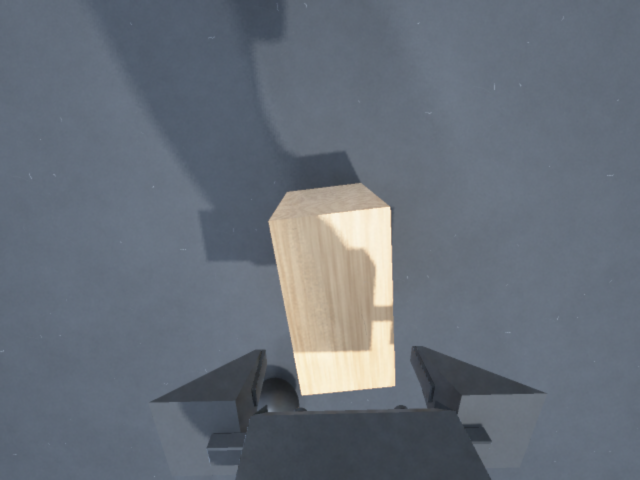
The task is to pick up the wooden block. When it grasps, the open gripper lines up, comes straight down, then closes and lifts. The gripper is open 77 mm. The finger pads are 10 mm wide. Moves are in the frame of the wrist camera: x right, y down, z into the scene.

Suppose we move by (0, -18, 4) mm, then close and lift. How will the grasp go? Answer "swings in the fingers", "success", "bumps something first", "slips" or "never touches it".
never touches it

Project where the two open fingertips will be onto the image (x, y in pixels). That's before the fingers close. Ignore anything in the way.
(268, 320) and (408, 317)

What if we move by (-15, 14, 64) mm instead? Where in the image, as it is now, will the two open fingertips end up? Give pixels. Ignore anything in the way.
(264, 338) and (363, 336)
